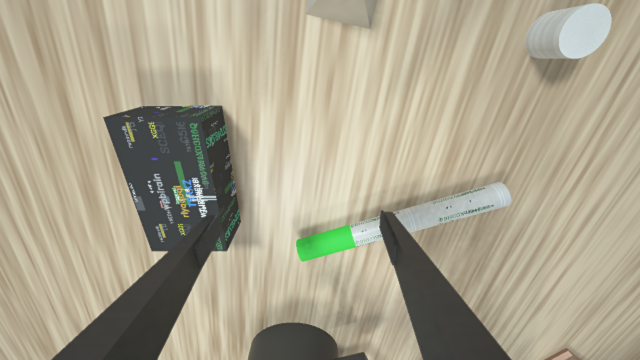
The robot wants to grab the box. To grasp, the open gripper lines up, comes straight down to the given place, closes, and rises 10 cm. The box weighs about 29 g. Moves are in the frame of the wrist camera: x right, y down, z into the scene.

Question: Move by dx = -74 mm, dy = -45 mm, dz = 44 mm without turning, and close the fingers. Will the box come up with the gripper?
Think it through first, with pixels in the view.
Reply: Open fingertips: [122, 131] and [233, 129]
Their height above the table: 7 mm
Way in: clear.
The fingers overlap it by 24 mm from their tips.
Width at the pads: 45 mm
Once gripped, the pads press on it head-on.
Weight: about 29 g
Center of mass: [186, 180], 28 mm horizontally from the middle of where it's gripped
The pads can hold that.
Answer: Yes.

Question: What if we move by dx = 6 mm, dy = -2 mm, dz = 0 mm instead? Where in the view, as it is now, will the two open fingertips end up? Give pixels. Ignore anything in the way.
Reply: [235, 218] and [393, 214]

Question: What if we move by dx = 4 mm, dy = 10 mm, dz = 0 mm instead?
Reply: [231, 245] and [389, 242]
